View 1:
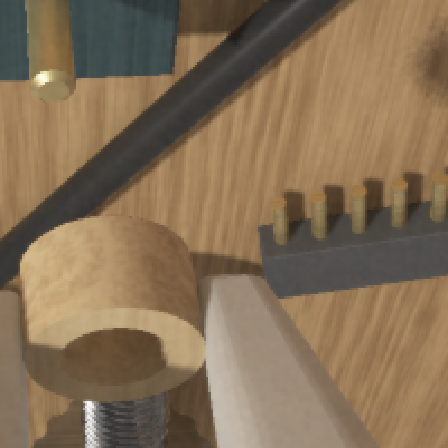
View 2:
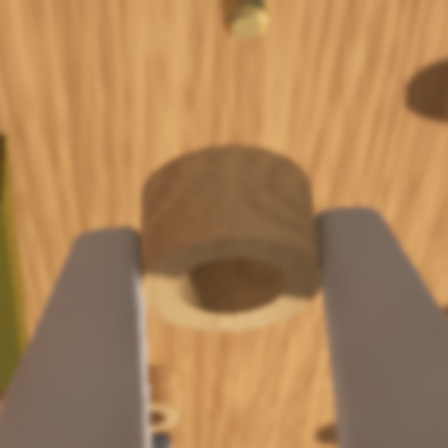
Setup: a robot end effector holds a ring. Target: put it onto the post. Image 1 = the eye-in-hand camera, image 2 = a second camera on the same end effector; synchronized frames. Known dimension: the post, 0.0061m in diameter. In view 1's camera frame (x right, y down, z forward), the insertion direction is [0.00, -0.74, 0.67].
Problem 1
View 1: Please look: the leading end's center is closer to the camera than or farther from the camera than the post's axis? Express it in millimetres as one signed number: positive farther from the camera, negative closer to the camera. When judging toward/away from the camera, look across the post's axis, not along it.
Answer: 1.4

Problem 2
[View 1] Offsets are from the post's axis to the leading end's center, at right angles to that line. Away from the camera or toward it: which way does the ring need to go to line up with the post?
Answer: toward

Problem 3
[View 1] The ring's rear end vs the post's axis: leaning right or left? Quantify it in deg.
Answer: Right, 1°
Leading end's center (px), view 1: [104, 265]
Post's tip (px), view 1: [53, 91]
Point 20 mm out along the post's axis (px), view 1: [61, 211]
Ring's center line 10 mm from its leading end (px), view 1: [112, 339]
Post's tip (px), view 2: [246, 28]
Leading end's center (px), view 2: [226, 195]
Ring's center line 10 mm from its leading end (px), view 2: [231, 269]
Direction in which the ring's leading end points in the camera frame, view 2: [0.02, -0.74, 0.67]
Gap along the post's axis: 27.3 mm
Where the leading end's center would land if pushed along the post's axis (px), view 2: [211, 23]
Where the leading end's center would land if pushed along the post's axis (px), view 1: [88, 96]
